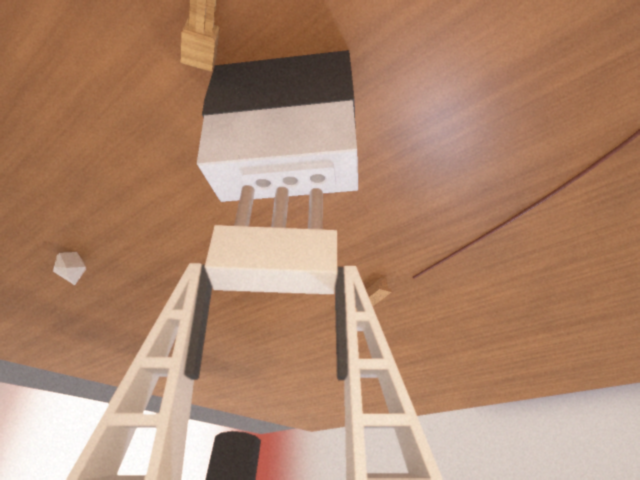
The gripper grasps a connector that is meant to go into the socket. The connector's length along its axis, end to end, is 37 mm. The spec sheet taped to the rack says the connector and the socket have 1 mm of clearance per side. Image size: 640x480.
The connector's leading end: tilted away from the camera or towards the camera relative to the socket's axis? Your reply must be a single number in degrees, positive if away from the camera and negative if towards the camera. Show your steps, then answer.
If it were straight, the connector would be seen about 55° from end-on
It's seen about 46° from end-on
Its back end leans 55 - 46 = 9° towards the camera, so its leading end points away from the camera
=> 9
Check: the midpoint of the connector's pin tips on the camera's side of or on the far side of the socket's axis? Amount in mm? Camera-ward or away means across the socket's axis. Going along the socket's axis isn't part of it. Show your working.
Leading end at [282, 191], socket at [290, 182]
Gap along the axis ≈ 21.0 mm
Pushed straight in, it lands at [283, 144]
Its miss has a component of 36.7 px towards the camera
Scale that way ≈ 1.56 px/mm
Offset = 36.7 / 1.56 = 23.5 mm
=> 23.5 mm to the camera's side
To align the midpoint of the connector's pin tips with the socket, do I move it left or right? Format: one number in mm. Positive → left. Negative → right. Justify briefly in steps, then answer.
Leading end at [282, 191], socket at [290, 182]
Gap along the axis ≈ 21.0 mm
Pushed straight in, it lands at [283, 144]
Its miss has a component of 7.3 px left
Scale that way ≈ 2.47 px/mm
Offset = 7.3 / 2.47 = 3.0 mm
=> -3.0
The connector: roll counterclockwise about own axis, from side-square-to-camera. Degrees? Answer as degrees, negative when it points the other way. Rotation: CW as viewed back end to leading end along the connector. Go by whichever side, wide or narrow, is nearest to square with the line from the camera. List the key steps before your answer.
Across its leading end, its midline runs from [242, 189] to [322, 192]
Square to the camera, that would run from [241, 186] to [322, 195]
So it's rolled about 6° counterclockwise
=> 6
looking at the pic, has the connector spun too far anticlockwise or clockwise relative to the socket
clockwise
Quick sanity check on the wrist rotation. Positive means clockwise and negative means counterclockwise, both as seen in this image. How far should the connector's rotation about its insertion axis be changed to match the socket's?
-9°
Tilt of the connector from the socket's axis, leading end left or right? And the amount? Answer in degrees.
3 degrees right
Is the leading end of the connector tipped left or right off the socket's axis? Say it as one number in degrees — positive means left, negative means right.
-3
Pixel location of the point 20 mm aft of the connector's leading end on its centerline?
[277, 236]
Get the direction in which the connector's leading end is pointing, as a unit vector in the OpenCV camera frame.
[0.02, -0.80, 0.60]
